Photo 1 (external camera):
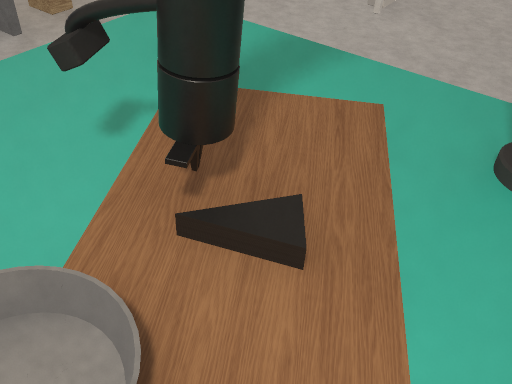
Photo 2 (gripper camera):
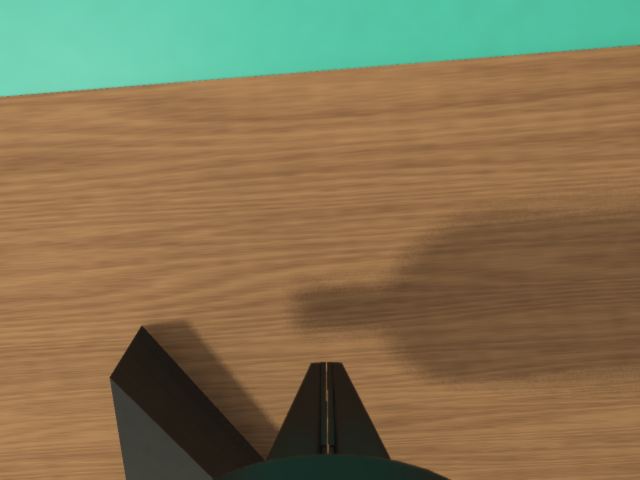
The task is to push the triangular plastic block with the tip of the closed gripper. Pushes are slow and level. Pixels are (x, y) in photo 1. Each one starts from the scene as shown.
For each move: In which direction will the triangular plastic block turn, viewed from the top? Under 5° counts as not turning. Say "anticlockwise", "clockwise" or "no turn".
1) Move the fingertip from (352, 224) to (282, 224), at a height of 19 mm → no turn
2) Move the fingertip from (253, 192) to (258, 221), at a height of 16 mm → no turn
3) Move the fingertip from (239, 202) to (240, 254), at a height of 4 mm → anticlockwise
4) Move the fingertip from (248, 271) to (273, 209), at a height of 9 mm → anticlockwise
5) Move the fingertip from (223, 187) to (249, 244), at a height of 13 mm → anticlockwise
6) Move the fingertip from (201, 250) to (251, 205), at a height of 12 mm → clockwise
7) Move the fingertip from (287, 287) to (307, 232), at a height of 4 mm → anticlockwise
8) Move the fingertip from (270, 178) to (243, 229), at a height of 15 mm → anticlockwise
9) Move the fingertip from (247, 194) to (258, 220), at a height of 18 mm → no turn
